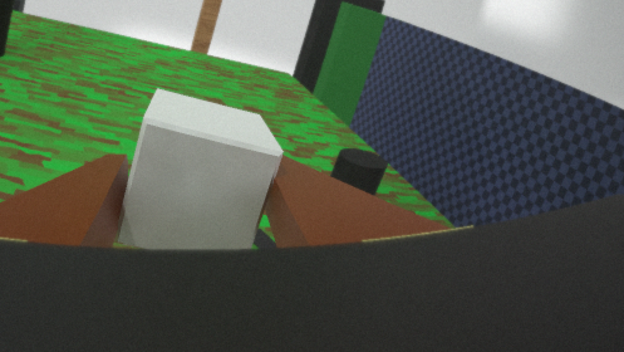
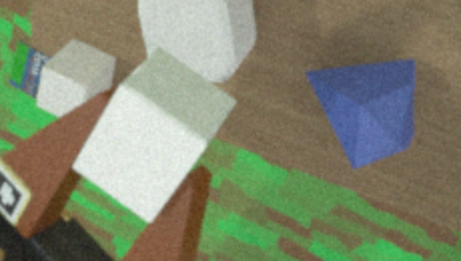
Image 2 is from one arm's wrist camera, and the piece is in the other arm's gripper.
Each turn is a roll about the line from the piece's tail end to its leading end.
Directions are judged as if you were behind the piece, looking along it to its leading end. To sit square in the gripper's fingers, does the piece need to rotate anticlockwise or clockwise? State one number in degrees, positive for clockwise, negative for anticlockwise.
-15
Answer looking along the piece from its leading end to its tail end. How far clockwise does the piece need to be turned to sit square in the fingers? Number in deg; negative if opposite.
15
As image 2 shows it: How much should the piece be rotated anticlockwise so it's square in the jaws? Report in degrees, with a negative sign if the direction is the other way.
-15
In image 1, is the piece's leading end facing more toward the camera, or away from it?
Away
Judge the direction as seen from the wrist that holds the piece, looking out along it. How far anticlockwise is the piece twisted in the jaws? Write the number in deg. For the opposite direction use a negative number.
-15
